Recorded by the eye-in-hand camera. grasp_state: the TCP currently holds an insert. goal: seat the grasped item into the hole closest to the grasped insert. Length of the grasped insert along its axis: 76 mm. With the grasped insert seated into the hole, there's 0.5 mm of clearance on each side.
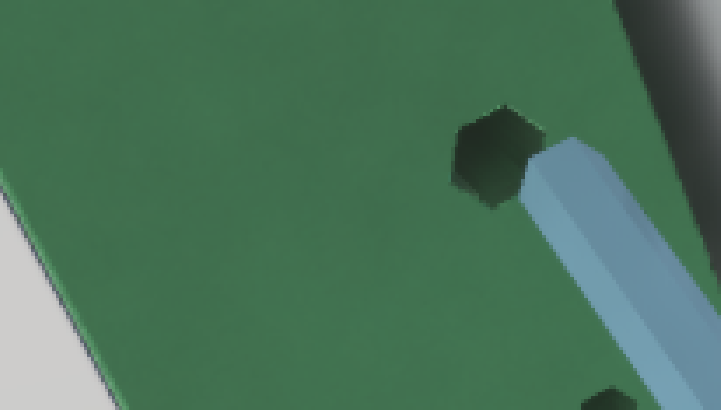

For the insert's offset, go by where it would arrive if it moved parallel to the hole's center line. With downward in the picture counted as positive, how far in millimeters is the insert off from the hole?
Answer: -1 mm
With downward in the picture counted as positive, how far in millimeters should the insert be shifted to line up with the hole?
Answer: +1 mm
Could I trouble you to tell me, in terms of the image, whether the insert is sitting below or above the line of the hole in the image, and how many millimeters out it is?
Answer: Above, 1 mm
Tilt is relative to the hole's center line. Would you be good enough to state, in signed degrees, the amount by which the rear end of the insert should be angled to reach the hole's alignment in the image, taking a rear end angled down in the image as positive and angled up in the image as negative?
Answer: -18°
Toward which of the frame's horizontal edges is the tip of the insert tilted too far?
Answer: Toward the top edge
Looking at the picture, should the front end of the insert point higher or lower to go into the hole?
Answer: lower
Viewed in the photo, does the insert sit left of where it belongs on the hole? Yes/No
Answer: No
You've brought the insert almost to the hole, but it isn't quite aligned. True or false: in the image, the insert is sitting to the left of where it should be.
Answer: False
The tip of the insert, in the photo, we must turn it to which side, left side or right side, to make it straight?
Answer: right
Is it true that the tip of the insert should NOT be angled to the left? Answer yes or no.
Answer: yes
